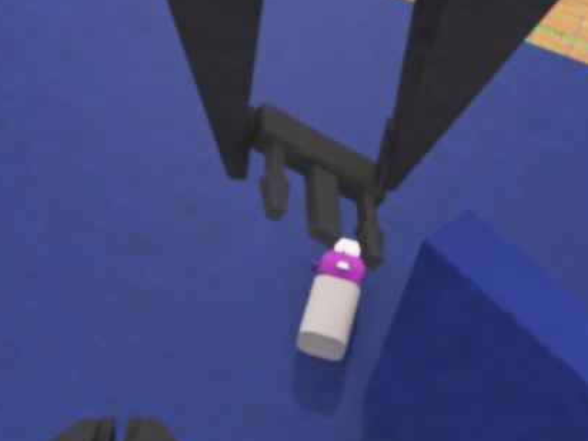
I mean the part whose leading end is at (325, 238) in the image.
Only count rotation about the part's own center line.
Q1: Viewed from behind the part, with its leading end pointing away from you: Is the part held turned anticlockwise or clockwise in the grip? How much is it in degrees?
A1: 28 degrees anticlockwise
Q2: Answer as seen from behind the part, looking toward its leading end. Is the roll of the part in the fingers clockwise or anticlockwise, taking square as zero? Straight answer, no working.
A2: anticlockwise
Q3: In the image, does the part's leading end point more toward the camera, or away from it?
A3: toward
